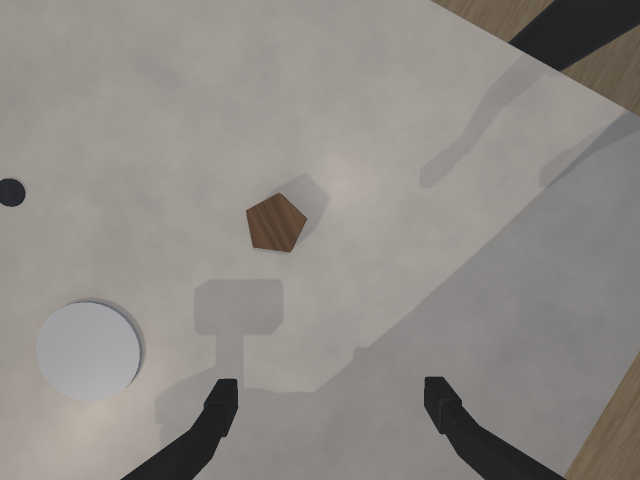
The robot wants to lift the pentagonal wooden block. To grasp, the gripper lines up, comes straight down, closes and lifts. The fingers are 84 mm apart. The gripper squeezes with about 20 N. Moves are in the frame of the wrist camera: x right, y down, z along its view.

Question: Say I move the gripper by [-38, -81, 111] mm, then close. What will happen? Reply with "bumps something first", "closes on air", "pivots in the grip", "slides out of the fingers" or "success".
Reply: success

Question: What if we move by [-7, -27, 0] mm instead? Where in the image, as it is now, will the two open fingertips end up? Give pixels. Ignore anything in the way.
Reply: [222, 334] and [408, 332]

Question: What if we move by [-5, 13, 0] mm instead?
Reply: [225, 422] and [411, 420]

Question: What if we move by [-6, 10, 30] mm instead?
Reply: [241, 383] and [393, 382]

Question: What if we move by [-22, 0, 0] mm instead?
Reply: [189, 393] and [375, 391]

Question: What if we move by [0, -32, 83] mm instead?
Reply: [269, 291] and [383, 290]

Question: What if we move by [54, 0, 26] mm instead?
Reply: [352, 368] and [506, 366]

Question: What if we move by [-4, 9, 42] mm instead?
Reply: [250, 372] and [391, 370]
